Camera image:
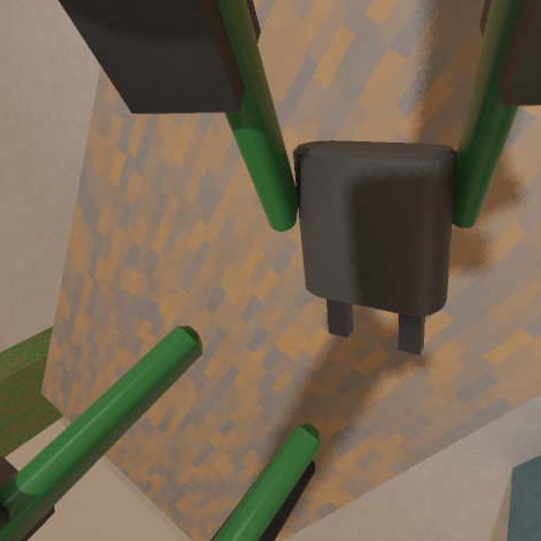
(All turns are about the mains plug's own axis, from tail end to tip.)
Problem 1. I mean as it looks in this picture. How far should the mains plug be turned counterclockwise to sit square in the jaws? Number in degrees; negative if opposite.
+23

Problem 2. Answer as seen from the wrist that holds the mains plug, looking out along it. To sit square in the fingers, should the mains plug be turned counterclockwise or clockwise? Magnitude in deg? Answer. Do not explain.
23° counterclockwise

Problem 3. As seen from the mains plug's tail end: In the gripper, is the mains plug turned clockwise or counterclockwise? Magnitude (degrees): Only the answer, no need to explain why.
23° clockwise
